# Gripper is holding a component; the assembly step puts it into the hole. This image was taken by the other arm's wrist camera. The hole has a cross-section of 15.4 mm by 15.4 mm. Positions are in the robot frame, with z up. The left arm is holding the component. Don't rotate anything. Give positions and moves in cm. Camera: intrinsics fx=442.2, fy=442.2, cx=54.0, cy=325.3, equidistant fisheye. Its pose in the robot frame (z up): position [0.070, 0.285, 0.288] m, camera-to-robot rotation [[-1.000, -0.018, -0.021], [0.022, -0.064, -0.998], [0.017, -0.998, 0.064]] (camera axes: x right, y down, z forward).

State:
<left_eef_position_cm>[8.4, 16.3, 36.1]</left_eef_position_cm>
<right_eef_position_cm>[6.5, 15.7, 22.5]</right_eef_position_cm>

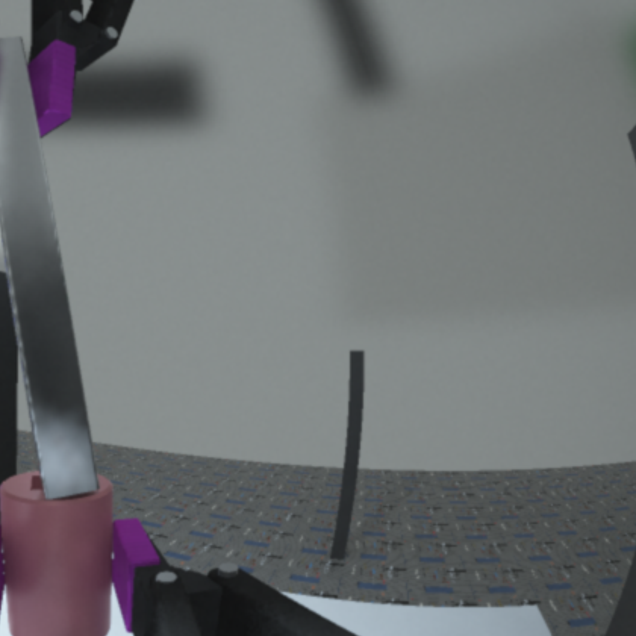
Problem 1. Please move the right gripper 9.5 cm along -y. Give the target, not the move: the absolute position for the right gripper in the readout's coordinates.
[6.5, 6.2, 22.5]
